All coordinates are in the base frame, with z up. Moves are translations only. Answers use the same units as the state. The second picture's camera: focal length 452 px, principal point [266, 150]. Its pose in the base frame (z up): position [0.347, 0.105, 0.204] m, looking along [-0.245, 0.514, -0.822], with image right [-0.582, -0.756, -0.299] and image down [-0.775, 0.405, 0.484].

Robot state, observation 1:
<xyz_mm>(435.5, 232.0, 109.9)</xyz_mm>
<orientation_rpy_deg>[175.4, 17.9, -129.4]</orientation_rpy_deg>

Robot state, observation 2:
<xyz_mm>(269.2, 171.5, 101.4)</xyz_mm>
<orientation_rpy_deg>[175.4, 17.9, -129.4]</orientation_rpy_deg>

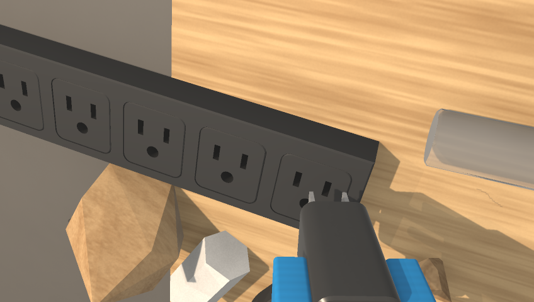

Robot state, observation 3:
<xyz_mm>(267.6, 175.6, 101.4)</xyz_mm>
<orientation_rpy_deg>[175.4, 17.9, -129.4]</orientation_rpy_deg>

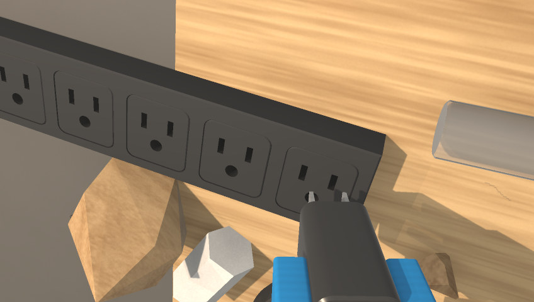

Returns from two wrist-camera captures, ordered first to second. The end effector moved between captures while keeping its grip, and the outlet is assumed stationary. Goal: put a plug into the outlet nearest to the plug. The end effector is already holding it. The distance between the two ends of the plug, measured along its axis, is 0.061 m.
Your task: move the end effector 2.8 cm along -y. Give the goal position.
(267.6, 147.6, 101.4)
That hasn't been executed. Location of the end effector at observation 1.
(435.5, 232.0, 109.9)
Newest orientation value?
[175.4, 17.9, -129.4]
